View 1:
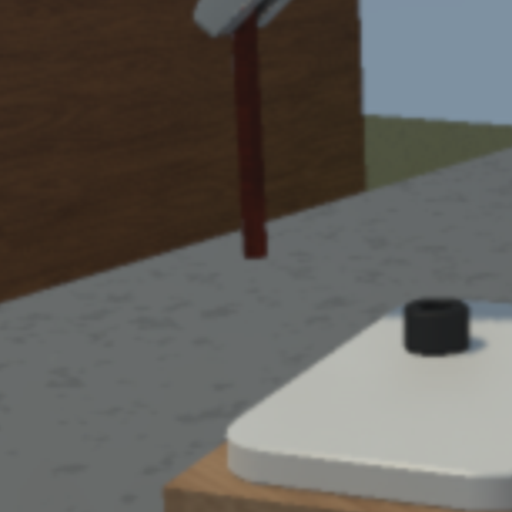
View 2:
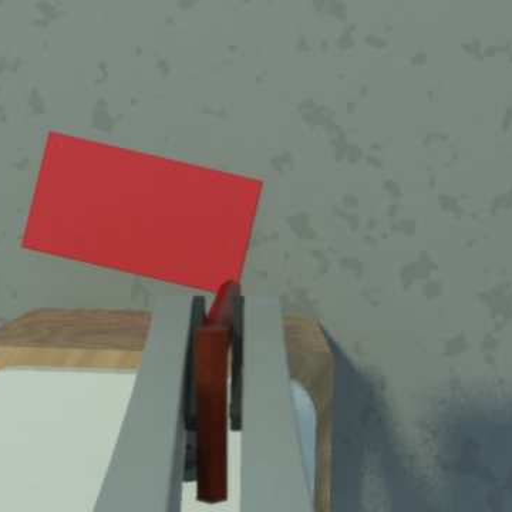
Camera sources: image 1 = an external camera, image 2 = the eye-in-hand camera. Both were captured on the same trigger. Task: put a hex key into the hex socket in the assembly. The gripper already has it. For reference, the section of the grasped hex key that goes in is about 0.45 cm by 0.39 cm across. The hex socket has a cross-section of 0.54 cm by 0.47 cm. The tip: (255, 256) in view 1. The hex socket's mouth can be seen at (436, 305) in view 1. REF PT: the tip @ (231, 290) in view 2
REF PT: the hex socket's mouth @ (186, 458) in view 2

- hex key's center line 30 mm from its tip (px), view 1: (246, 70)
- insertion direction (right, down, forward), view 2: [0.00, 0.03, 1.00]
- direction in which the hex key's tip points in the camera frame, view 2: [0.01, 0.03, 1.00]
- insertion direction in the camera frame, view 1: [0.03, 0.98, 0.20]
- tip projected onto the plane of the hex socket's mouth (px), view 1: (256, 277)
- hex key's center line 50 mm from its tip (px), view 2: (214, 341)
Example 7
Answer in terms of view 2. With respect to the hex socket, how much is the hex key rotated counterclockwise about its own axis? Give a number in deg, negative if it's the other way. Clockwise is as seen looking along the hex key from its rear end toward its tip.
2
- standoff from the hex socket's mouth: 3.4 mm
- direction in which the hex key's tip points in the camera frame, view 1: [0.03, 0.98, 0.21]
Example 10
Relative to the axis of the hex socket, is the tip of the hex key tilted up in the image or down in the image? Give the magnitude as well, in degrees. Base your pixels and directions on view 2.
0°
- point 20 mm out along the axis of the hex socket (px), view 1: (432, 172)
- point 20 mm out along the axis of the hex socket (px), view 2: (175, 499)
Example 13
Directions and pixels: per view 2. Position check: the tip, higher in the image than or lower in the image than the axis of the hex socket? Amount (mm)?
higher, 33.7 mm
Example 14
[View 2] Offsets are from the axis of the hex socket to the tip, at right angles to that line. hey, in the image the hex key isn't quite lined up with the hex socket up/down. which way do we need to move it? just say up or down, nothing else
down
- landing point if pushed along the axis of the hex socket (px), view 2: (231, 287)
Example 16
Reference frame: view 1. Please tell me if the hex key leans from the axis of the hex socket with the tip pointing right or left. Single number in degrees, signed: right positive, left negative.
0
